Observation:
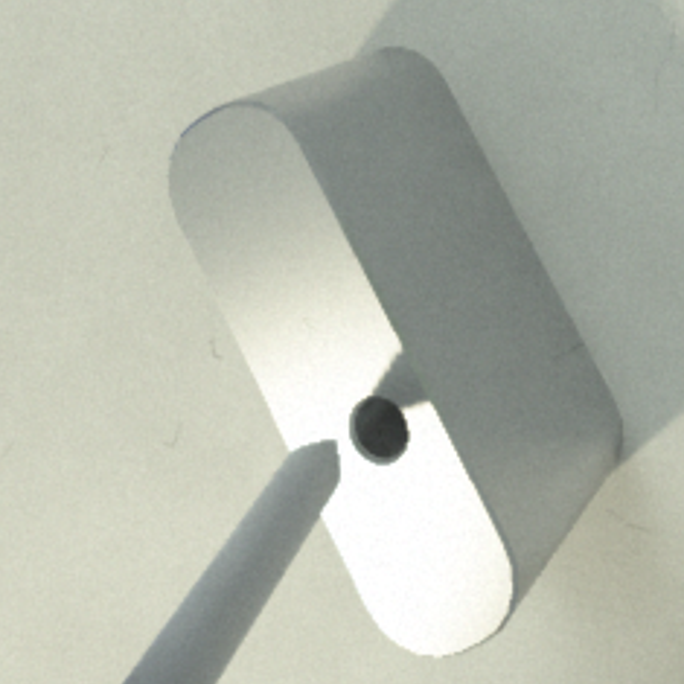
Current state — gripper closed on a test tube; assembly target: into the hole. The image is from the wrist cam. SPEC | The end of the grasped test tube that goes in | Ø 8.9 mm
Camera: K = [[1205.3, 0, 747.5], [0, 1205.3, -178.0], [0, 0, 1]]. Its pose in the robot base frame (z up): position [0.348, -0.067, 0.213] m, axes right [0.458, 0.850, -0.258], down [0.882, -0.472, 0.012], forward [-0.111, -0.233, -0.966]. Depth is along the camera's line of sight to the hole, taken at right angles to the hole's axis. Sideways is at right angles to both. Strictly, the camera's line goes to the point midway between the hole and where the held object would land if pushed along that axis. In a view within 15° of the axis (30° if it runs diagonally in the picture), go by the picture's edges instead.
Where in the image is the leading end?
[331, 444]
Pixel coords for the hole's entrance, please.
[378, 430]
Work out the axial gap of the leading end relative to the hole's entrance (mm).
4.2 mm
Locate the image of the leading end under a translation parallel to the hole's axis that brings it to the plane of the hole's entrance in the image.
[347, 430]
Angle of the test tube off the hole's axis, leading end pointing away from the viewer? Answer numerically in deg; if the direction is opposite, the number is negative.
+11
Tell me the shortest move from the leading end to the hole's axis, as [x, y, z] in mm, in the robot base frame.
[2.0, 5.3, 0.0]
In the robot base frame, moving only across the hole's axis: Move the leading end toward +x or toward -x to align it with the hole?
+x
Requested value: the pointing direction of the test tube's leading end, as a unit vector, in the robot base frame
[-0.12, -0.22, -0.97]
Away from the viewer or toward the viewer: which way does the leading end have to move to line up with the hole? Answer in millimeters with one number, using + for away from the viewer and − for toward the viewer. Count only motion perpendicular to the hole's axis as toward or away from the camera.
-4.7
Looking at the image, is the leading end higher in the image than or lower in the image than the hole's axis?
higher
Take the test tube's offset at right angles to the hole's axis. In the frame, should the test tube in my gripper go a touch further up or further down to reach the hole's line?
down
